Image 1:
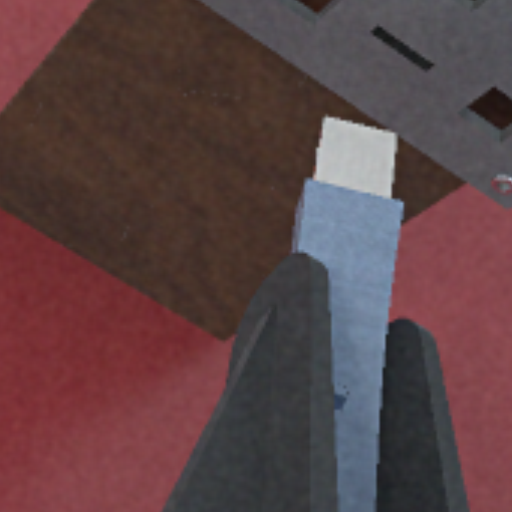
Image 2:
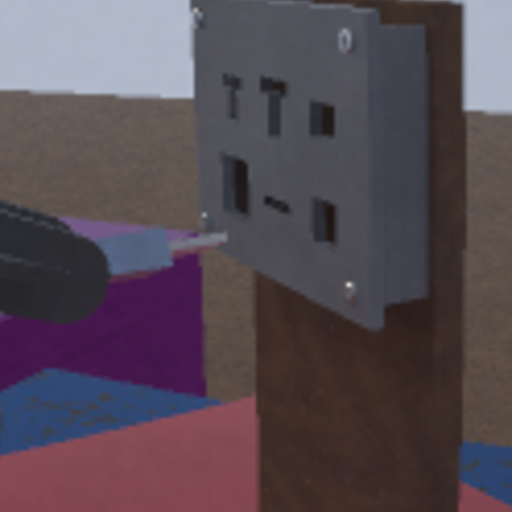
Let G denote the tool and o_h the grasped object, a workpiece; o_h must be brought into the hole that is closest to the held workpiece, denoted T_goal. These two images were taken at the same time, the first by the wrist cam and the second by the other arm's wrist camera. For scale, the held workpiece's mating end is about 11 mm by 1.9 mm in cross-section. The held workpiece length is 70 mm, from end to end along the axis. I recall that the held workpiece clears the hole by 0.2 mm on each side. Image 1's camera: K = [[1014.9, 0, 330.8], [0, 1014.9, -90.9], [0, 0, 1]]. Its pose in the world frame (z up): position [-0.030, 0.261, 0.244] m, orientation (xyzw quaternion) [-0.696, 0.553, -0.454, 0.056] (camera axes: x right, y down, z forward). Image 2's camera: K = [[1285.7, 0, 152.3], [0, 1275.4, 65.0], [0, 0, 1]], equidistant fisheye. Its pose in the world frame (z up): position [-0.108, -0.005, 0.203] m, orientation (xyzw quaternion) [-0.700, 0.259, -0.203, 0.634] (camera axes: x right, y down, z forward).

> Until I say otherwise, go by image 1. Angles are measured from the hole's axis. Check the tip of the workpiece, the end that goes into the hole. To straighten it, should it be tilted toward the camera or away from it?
Away from it
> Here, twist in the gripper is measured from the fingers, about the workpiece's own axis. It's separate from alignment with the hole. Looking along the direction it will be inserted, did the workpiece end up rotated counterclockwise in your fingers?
Yes
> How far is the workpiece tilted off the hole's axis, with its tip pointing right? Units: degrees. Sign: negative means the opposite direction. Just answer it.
-5
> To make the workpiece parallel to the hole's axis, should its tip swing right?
Yes
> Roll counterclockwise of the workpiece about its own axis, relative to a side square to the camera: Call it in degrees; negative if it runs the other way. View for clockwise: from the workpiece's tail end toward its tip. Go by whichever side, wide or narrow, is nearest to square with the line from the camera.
-8
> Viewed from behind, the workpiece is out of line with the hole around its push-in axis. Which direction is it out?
Counterclockwise
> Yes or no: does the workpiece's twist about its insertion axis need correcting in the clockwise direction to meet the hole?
Yes
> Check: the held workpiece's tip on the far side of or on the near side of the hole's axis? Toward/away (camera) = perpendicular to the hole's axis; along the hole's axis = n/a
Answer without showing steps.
Far side
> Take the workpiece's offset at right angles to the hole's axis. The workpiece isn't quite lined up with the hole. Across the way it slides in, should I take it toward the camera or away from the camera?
toward
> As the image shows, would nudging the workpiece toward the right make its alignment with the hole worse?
No
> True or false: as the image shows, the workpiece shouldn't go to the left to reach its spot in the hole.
True
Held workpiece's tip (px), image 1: x=359, y=128
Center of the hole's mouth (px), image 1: x=402, y=48
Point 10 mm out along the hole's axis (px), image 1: x=391, y=95
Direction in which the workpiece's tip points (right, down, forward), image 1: [0.13, -0.63, 0.76]
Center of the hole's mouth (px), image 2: x=276, y=204
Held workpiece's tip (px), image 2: x=214, y=241
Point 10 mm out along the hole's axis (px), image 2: x=231, y=211
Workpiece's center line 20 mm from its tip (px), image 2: x=122, y=257
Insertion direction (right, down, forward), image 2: [0.93, -0.08, 0.36]
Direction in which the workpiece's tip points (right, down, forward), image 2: [0.89, -0.09, 0.45]
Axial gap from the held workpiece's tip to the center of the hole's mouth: 13.5 mm
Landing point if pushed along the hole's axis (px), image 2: x=276, y=232
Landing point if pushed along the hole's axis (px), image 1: x=376, y=65
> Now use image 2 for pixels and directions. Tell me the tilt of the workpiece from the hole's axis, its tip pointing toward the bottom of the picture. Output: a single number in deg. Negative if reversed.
-1
